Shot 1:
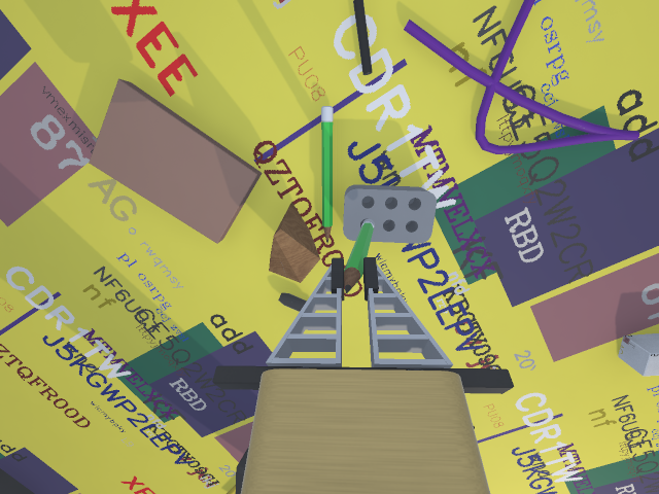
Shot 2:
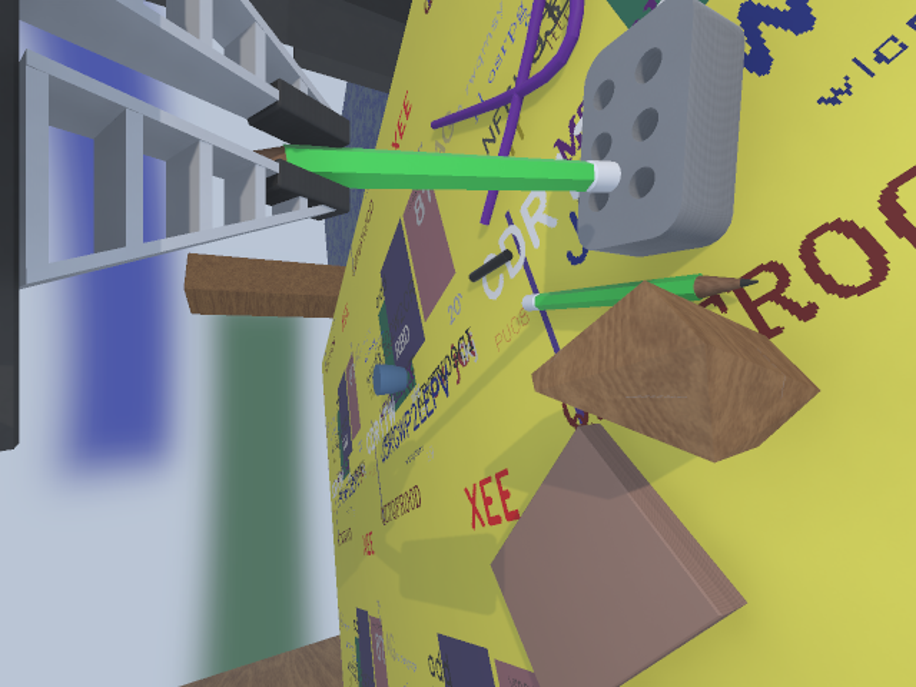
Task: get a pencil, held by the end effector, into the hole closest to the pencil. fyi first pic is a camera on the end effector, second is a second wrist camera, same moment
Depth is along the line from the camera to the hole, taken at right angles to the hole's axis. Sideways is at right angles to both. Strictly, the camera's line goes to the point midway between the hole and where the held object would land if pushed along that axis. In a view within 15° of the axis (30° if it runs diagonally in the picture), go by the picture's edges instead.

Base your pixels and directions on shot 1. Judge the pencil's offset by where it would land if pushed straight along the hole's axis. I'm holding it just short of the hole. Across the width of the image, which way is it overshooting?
To the right.
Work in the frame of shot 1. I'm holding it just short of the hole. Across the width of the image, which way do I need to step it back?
To the left.
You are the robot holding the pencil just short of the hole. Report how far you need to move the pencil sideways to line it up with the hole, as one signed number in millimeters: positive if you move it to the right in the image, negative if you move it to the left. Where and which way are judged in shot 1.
-1.8 mm
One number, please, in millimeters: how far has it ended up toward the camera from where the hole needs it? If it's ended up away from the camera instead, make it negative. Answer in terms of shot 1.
+2.5 mm
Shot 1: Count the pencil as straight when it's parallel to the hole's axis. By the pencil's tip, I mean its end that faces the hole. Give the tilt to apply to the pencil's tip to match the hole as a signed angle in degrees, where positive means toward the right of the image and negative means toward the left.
-8.1°
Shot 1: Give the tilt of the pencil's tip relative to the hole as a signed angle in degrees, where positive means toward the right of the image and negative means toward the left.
+8.1°
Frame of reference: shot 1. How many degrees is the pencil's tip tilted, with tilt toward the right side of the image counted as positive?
8.1°
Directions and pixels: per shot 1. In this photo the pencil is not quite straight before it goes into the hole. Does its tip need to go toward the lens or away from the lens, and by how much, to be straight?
Toward the lens, 3.7°
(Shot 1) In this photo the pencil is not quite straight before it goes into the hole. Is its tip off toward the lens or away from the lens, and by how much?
Away from the lens, 3.7°
